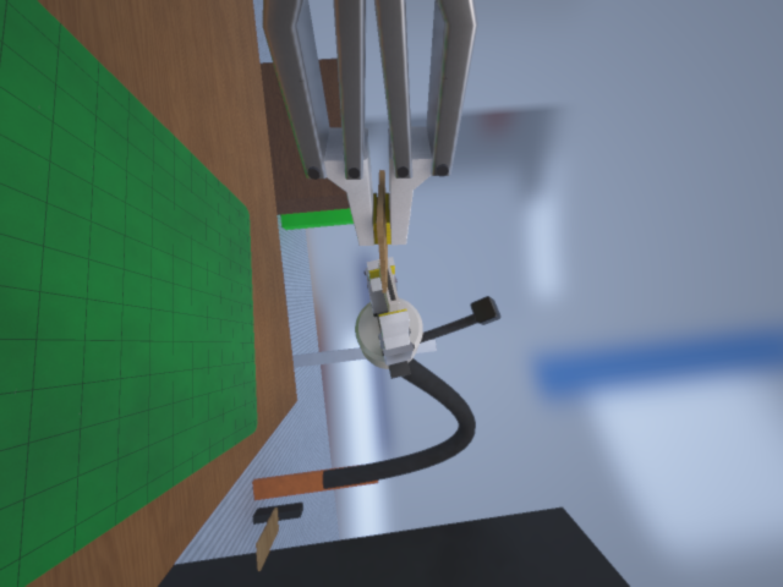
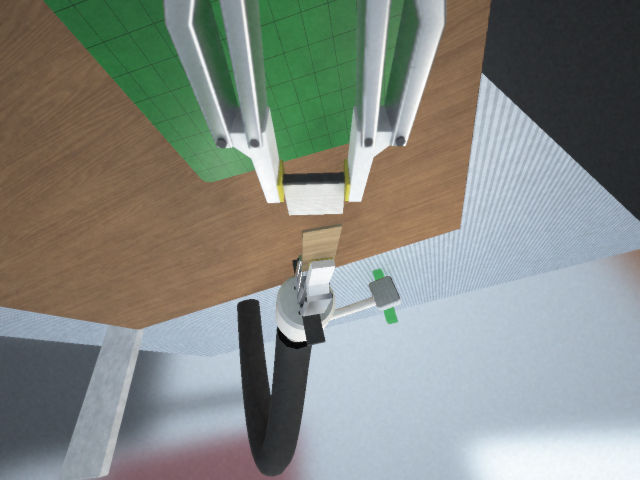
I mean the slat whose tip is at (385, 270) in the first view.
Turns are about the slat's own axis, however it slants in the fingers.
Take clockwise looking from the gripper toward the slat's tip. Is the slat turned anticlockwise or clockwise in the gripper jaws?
Clockwise
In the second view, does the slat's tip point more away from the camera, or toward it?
Toward
